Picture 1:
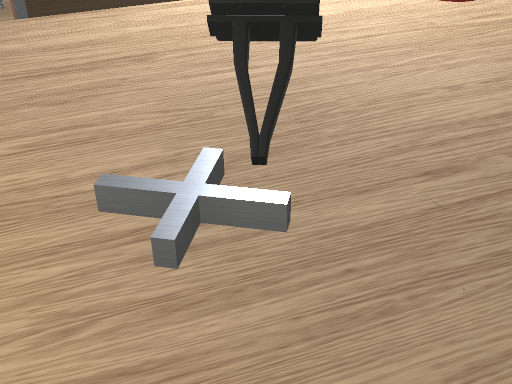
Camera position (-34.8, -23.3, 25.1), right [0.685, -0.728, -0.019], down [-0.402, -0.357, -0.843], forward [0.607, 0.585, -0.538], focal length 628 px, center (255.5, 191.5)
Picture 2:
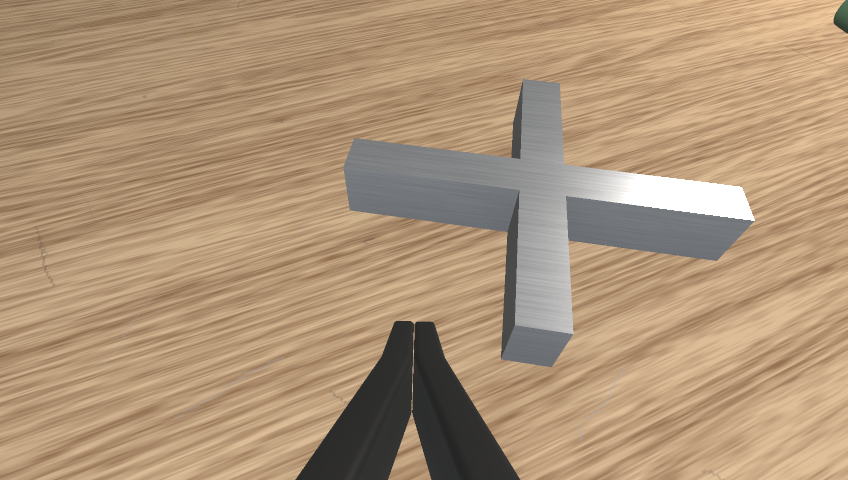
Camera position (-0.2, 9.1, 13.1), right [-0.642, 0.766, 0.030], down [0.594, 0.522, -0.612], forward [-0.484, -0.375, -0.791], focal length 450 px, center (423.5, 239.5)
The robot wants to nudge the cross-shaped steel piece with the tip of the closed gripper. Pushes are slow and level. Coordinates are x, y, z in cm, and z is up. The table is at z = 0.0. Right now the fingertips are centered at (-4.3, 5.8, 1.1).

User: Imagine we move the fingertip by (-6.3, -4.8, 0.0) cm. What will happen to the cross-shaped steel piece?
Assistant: It slides, and turns clockwise by about 20° (seen from above).

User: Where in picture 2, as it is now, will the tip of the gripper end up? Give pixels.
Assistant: (424, 159)

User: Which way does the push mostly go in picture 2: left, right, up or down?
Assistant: up

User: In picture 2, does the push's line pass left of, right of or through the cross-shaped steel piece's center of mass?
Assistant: Left of it

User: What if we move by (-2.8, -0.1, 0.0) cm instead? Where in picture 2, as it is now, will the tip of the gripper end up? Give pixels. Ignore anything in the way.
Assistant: (469, 283)
